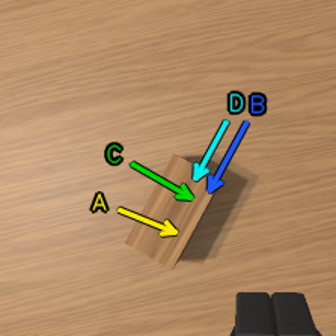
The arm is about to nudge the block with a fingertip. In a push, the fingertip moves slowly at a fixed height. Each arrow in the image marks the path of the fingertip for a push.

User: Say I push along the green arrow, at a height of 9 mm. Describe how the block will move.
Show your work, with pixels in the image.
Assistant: The push goes from [132, 164] to [190, 197].
In the image, it goes mostly right.
The center of mass is at [176, 209].
The push's line passes above the center of mass.
Pushing right, above the center of mass, turns it clockwise.
Answer: It slides, and turns clockwise by about 50° (seen from above).
